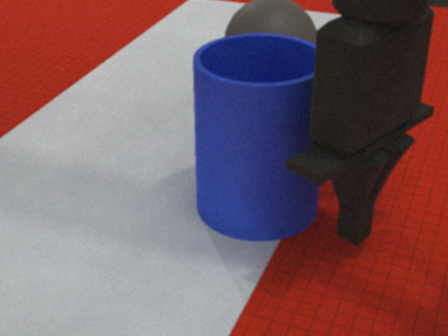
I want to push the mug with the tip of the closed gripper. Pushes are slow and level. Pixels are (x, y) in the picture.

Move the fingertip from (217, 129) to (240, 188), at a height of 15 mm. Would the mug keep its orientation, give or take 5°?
No.
